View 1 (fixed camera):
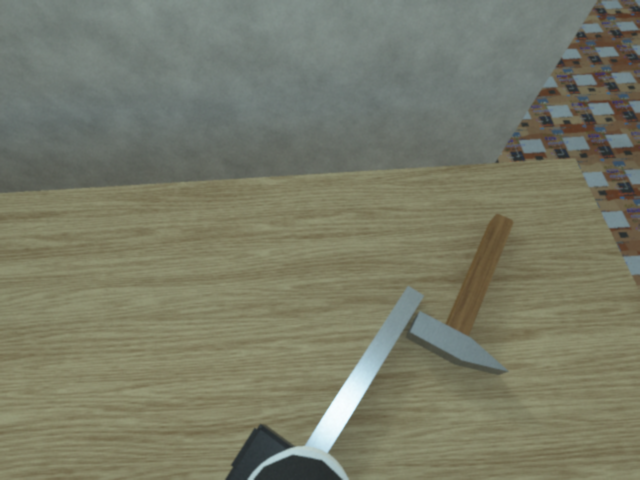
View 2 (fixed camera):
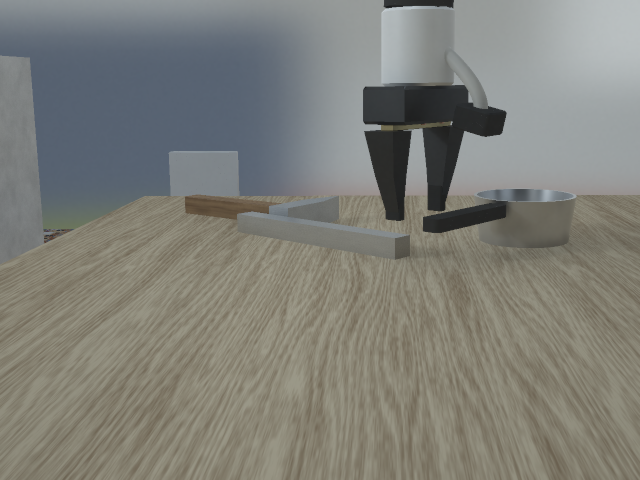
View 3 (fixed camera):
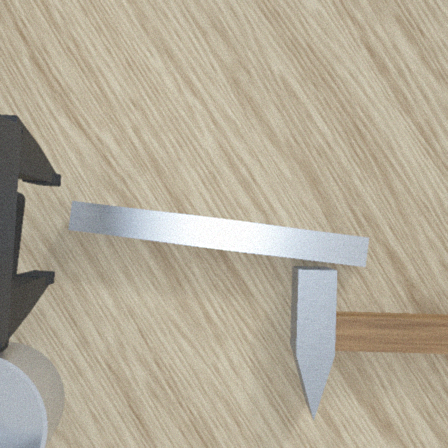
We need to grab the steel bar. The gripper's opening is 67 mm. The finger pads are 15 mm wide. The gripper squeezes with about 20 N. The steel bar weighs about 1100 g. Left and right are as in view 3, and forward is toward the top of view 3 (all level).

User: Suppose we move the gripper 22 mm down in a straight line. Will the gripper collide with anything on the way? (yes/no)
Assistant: no
